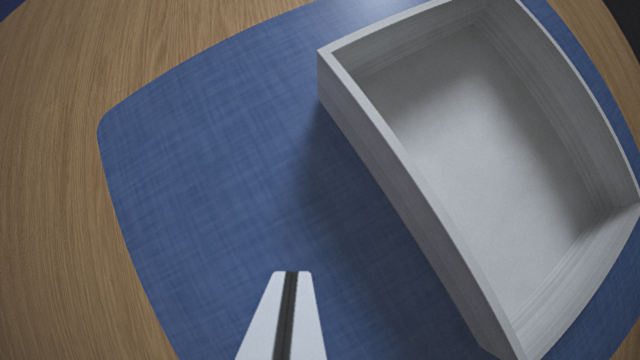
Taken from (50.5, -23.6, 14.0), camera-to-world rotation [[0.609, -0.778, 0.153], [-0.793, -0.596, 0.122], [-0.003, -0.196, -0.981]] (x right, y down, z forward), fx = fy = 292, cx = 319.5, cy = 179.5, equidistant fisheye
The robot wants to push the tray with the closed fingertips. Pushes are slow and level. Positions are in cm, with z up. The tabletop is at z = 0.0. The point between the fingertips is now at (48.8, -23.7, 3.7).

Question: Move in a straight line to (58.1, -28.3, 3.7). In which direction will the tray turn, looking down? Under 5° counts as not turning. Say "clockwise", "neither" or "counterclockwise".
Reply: neither

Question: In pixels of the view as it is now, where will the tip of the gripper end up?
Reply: (514, 152)

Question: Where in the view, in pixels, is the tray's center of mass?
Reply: (505, 154)
